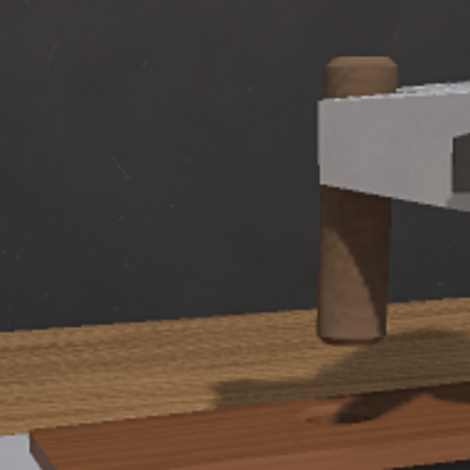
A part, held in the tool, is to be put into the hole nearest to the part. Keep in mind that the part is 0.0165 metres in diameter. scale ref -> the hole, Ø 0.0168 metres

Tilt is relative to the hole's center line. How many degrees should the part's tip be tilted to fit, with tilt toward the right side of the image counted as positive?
2°
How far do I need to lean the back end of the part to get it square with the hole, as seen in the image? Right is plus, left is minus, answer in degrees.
-2°
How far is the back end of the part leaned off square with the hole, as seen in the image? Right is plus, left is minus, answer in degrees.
2°
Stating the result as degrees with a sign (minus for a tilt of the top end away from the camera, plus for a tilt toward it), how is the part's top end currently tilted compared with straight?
-5°
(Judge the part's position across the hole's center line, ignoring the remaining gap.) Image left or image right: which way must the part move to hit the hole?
Image left
